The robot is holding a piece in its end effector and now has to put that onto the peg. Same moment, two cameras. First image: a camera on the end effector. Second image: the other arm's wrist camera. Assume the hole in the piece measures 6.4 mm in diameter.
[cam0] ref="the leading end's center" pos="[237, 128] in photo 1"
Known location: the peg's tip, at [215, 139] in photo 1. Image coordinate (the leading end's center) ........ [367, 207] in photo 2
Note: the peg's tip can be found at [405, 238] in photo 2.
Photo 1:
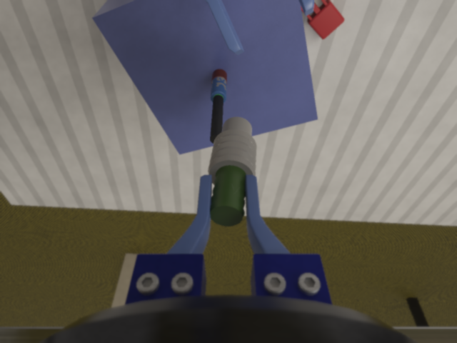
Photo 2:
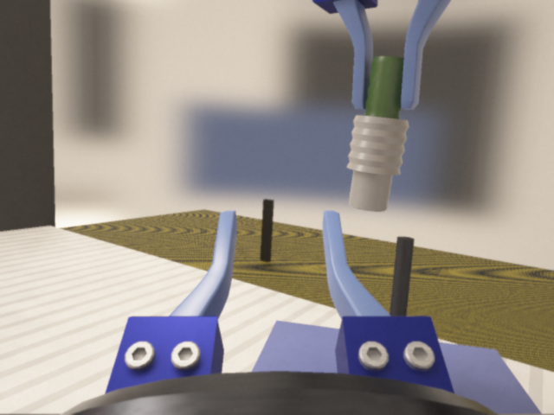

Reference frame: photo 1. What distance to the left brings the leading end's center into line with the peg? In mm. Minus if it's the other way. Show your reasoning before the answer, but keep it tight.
Leading end at [237, 128], peg at [215, 139]
Gap along the axis ≈ 11.8 mm
Pushed straight on, it lands at [236, 112]
Its miss has a component of 20.3 px to the right
Scale that way ≈ 2.08 px/mm
Offset = 20.3 / 2.08 = 9.8 mm
Answer: +9.8
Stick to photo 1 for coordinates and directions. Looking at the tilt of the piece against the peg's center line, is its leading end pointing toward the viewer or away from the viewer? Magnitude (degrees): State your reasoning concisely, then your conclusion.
Leading end at [237, 128]
30 mm back along its center line: [231, 177]
If it were straight, that would be at [238, 181]
The difference has a component of 2.9 px toward the viewer
At about 1.84 px/mm, that's 2.9 / 1.84 = 1.6 mm
Its tail end leans asin(1.6 / 30) = 3° that way, so its leading end points away from the viewer
Answer: 3 degrees away
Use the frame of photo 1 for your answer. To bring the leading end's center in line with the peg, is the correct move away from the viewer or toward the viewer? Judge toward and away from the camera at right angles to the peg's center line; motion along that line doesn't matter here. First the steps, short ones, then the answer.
Photo 1: leading end at [237, 128], peg at [215, 139]
Photo 2: leading end at [367, 207], peg at [405, 238]
Let g be the gap along the axis, d the offset away from photo 1's camera, and s the offset to the right in photo 1
s ≈ 9.8 mm
In photo 1 it looks -5.2 mm out along the axis: 0.65 g + 0.76 d - 0.04 s = -5.2
In photo 2 it looks 9.0 mm out along the axis: 0.98 g + 0.19 d + 0.04 s = 9.0
Solving: g = 12.0 mm, d = -16.6 mm
Answer: away
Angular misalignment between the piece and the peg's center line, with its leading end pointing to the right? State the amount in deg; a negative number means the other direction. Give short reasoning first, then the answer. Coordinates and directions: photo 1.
Leading end at [237, 128]
30 mm back along its center line: [231, 177]
If it were straight, that would be at [238, 181]
The difference has a component of 7.3 px to the left
At about 2.77 px/mm, that's 7.3 / 2.77 = 2.6 mm
Its tail end leans asin(2.6 / 30) = 5° that way, so its leading end points to the right
Answer: +5
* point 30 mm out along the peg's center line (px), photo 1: [213, 185]
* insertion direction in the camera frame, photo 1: [0.01, -0.73, 0.68]
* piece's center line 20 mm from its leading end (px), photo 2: [376, 147]
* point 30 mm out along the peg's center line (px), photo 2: [414, 155]
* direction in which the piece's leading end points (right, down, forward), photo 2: [-0.10, 0.97, 0.23]
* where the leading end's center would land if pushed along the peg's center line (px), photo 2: [364, 241]
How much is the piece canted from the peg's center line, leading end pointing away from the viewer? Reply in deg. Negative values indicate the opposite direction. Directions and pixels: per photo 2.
+4
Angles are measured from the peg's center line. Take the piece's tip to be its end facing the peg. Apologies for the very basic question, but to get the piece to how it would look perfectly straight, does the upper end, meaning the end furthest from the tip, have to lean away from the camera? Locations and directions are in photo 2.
Yes
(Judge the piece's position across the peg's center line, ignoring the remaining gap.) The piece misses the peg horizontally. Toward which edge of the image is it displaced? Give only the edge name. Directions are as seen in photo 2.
left
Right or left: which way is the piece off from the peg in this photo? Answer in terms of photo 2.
It's off to the left.
